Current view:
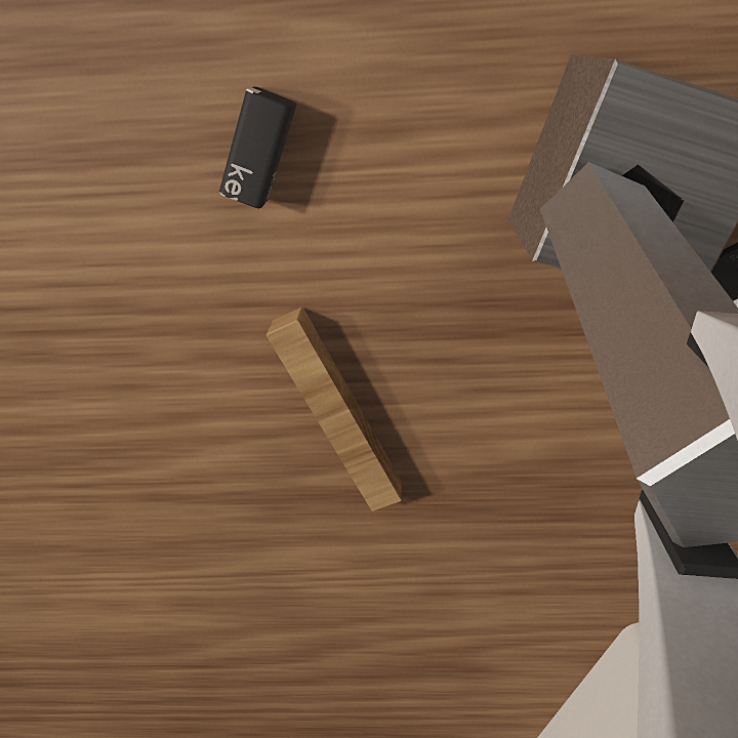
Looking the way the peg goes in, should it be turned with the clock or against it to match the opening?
With it

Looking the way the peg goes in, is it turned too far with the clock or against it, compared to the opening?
Against it

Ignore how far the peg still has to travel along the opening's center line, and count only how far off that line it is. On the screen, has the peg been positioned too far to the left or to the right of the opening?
It has been positioned too far to the left.

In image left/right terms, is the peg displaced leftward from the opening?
Yes

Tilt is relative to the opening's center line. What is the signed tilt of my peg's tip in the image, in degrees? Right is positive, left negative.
2°

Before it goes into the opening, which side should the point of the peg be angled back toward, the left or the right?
It should be angled back toward the left.

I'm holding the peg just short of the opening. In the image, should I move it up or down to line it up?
down

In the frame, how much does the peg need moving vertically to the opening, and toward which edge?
2 mm, toward the bottom edge

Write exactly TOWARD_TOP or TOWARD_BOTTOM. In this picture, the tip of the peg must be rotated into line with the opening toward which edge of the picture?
TOWARD_BOTTOM

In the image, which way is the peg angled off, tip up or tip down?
Tip up
